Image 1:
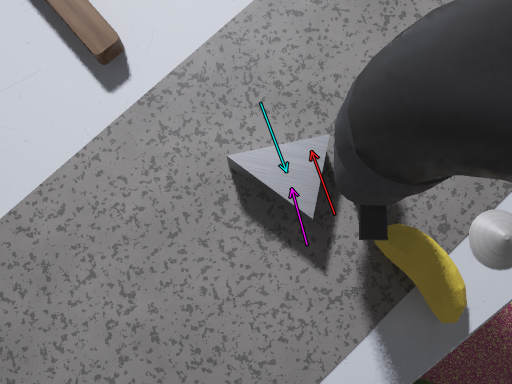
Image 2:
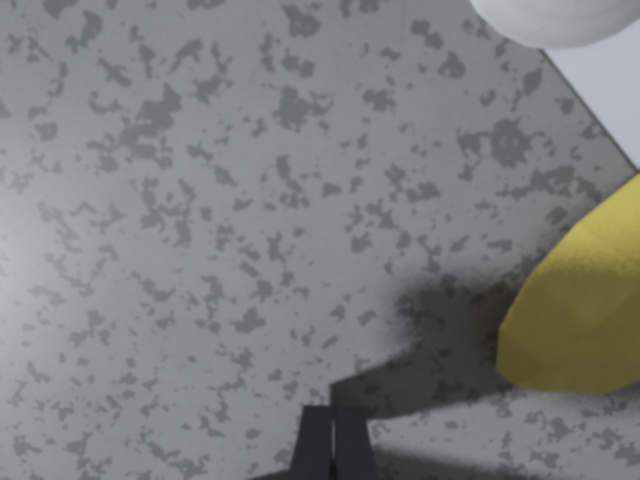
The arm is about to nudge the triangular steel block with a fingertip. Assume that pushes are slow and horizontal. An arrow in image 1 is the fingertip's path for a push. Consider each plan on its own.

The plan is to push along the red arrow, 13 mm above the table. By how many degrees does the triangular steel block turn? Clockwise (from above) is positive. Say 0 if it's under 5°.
-19

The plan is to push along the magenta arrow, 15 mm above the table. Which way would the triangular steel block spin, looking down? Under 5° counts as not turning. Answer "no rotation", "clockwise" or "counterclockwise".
counterclockwise
